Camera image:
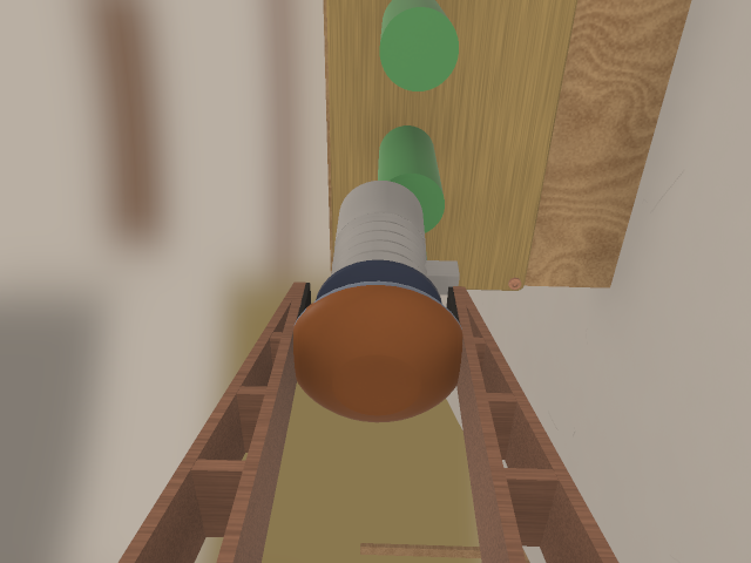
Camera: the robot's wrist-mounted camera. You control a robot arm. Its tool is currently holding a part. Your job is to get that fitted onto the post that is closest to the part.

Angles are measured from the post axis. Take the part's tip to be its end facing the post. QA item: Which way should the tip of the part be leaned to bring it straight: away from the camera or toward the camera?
The tip should be leaned 6° away from the camera.
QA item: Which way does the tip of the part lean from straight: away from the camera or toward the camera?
The tip leans 6° toward the camera.
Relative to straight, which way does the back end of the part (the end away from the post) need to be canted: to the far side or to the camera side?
Camera side
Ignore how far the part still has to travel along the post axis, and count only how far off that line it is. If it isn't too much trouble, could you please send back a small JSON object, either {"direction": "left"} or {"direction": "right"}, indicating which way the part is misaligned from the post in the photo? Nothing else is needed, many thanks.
{"direction": "left"}
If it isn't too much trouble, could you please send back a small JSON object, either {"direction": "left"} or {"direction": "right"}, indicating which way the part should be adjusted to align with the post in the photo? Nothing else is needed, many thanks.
{"direction": "right"}
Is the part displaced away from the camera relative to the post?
Yes
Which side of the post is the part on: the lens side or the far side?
the far side
